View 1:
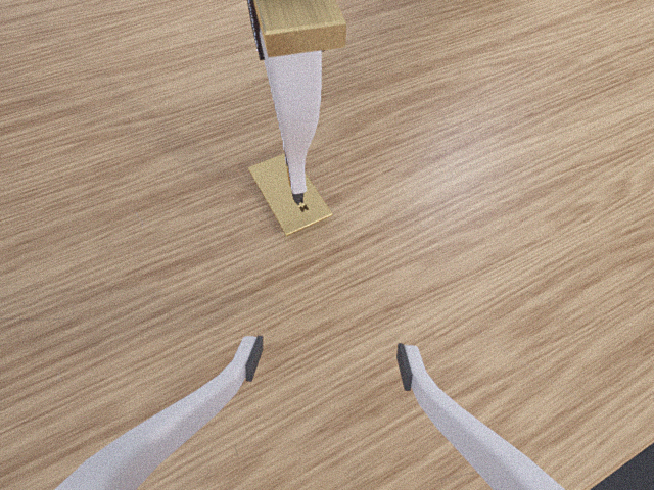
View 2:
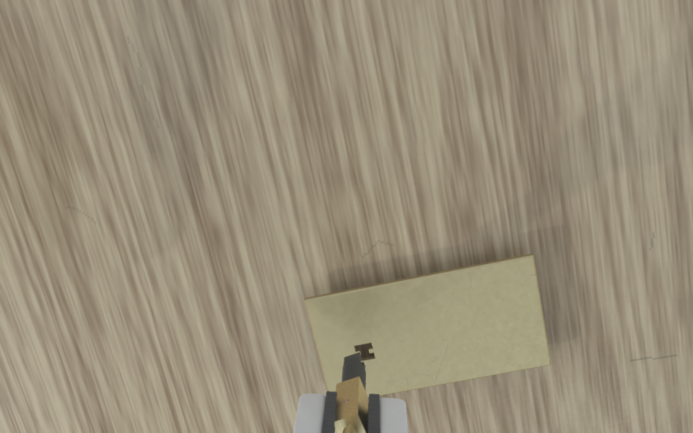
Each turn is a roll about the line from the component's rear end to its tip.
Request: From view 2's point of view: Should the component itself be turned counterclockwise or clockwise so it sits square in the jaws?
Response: clockwise
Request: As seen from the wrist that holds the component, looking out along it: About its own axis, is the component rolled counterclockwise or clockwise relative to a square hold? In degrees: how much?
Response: counterclockwise, 24 degrees
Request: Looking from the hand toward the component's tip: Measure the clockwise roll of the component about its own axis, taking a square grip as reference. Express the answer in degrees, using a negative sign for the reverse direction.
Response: -24
